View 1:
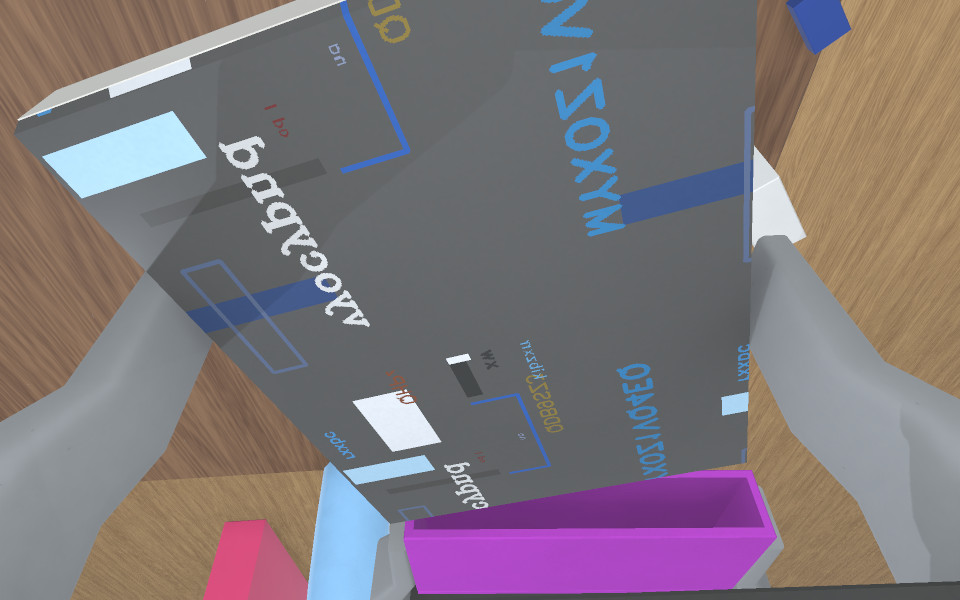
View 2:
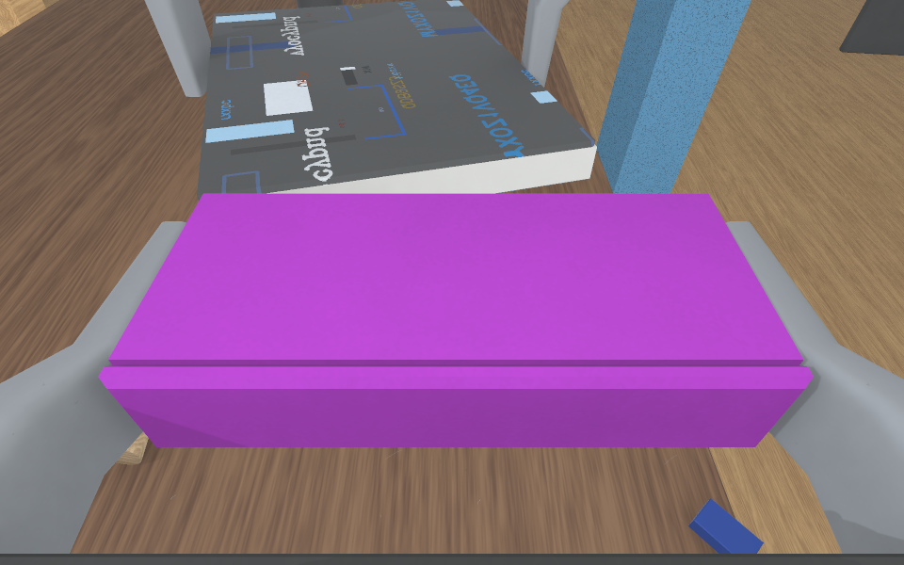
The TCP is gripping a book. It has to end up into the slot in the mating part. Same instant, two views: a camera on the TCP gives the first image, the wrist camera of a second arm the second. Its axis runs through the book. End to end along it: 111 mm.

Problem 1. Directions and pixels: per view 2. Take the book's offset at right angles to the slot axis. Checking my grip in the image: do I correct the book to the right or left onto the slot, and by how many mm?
Right, 8.5 mm
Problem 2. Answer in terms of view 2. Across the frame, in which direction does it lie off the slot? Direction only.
left
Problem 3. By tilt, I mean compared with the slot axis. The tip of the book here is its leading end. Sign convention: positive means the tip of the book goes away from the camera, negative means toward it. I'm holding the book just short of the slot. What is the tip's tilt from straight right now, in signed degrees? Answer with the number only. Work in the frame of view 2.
-2
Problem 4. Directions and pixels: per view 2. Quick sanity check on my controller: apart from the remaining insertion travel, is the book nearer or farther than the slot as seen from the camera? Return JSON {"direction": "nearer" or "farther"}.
{"direction": "farther"}
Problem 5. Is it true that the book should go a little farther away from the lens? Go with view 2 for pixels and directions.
No
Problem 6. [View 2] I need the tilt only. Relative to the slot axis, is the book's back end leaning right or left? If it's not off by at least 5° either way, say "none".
left
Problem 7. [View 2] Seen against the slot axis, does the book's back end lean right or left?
left
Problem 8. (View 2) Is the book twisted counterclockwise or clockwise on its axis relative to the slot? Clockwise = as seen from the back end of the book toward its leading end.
counterclockwise
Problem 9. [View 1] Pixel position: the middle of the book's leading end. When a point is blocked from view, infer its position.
(556, 476)
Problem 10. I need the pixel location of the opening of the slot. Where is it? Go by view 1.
(585, 502)
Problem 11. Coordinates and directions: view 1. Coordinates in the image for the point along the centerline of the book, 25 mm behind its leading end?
(530, 419)
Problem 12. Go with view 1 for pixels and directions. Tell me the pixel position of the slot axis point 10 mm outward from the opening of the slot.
(590, 484)
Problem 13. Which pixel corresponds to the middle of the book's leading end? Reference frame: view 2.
(415, 189)
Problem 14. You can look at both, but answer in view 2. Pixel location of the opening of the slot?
(455, 229)
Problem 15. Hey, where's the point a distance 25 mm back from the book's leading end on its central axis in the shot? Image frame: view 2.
(391, 133)
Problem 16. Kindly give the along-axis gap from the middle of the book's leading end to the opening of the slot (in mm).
13.4
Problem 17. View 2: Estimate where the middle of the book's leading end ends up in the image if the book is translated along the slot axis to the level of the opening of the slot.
(411, 230)
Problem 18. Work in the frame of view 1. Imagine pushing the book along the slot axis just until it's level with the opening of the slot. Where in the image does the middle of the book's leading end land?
(551, 502)
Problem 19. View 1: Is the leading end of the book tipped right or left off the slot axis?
right
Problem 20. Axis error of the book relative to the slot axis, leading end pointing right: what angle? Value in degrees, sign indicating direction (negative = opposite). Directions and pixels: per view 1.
16
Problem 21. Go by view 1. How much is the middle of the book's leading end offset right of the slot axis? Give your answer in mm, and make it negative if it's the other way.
-8.2
